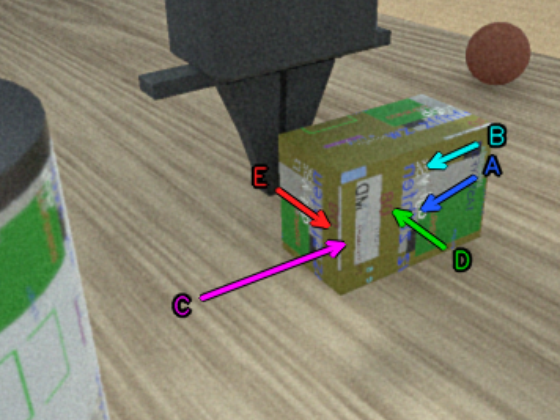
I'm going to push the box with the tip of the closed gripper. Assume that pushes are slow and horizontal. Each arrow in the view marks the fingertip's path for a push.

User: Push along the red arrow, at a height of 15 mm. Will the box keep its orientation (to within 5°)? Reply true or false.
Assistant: false
